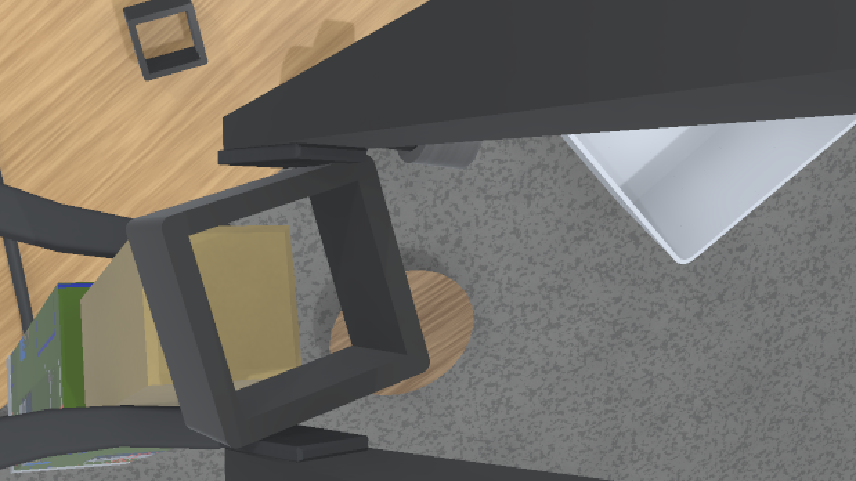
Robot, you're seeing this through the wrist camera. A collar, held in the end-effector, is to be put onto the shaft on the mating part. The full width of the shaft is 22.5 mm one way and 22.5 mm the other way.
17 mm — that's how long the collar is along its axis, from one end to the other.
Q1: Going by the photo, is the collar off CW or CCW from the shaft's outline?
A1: It's off 17° CCW.
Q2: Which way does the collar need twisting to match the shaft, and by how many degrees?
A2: Clockwise, 17°
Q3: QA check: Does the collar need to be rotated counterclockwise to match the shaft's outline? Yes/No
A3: No
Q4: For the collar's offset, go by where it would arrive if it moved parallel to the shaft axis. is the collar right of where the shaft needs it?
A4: yes
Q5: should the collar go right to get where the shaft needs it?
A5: no
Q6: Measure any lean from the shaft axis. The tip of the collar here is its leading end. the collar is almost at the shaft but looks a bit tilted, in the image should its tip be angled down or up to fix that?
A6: its tip should be angled down.
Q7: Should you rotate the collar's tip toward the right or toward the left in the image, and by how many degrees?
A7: Toward the right, 6°
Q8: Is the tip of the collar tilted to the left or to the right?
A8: The tip is tilted to the left.
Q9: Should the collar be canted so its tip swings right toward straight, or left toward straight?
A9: Right
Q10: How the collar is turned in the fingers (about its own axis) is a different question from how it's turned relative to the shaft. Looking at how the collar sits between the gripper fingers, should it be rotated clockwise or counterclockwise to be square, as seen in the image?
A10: Clockwise
